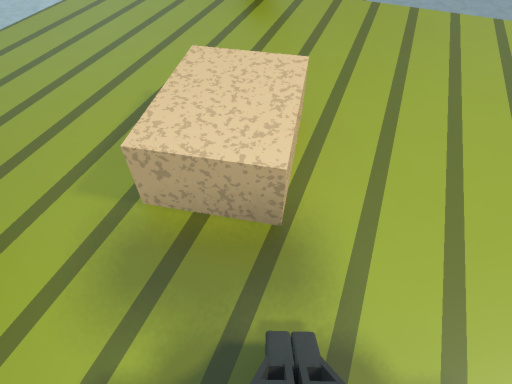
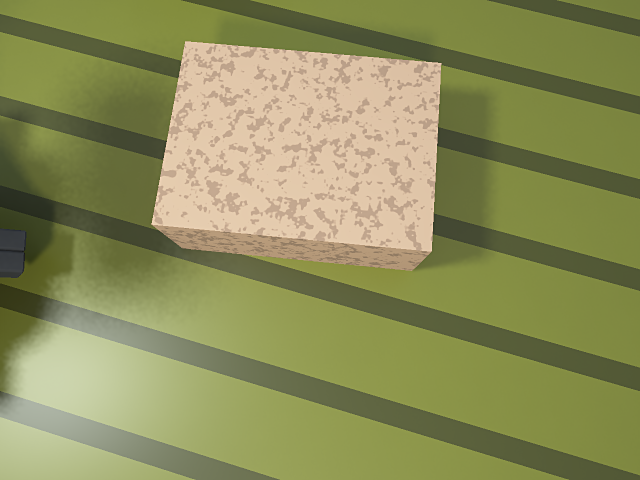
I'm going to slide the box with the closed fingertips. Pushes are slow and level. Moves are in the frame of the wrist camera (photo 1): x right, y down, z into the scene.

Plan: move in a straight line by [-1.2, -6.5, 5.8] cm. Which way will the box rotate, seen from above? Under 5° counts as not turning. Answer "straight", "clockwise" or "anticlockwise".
anticlockwise
